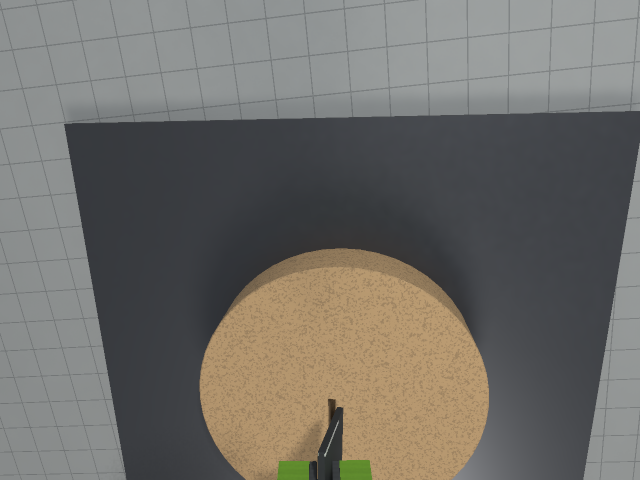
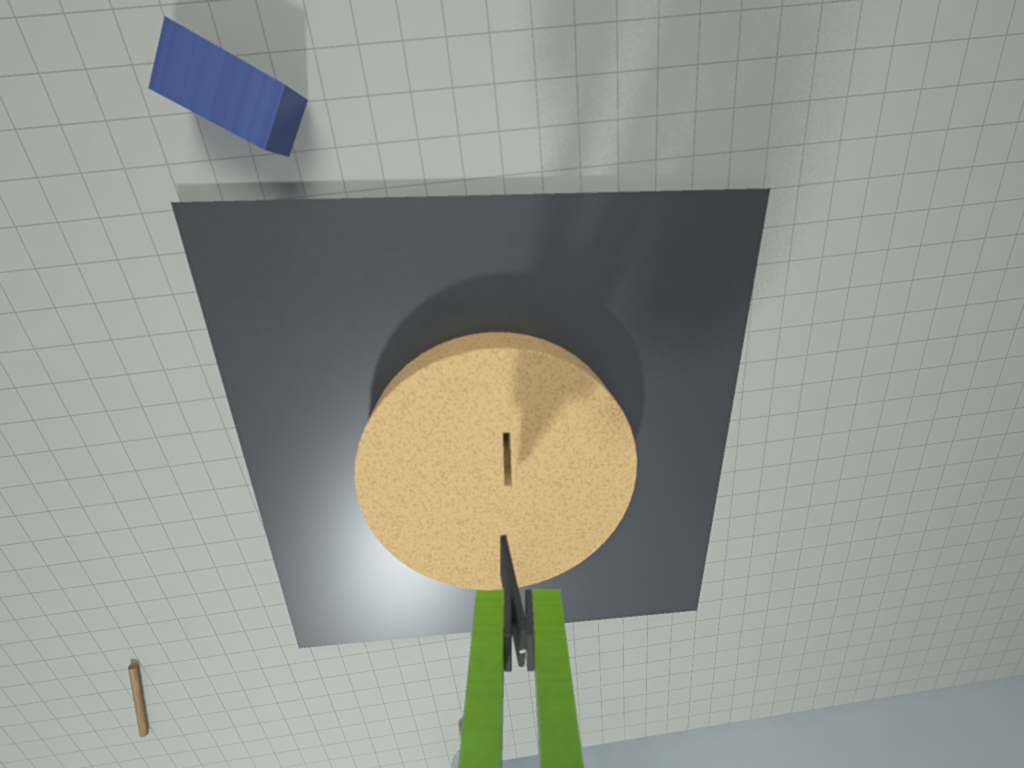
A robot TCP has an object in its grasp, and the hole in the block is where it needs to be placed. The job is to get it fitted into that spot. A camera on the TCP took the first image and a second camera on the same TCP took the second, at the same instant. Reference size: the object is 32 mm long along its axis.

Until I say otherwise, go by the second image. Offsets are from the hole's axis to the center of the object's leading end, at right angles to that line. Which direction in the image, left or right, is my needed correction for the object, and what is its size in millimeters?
Right, 5.8 mm
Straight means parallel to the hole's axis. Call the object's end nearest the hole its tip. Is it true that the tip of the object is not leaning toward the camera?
No
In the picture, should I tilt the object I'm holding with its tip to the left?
No
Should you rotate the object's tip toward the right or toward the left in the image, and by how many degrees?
Toward the right, 6°
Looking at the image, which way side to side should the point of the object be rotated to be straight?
Right
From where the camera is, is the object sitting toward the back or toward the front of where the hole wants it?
back
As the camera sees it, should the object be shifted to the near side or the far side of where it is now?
the near side
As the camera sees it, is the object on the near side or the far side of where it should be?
the far side
